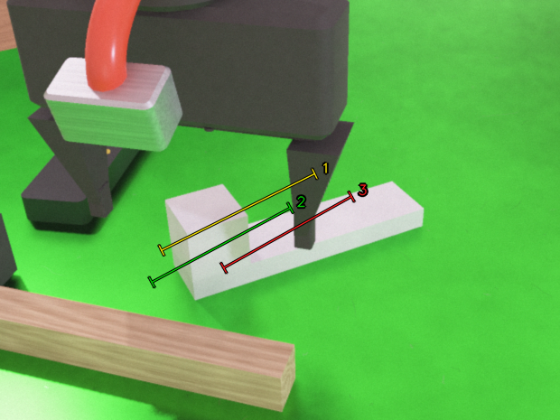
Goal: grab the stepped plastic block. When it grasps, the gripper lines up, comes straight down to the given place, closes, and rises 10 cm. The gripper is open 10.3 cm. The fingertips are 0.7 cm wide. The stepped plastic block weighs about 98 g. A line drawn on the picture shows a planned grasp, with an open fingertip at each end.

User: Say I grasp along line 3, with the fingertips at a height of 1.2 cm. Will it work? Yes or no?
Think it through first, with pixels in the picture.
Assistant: Open fingertips: (223, 267) and (351, 196)
Way in: a finger hits the stepped plastic block at (202, 222).
Answer: No
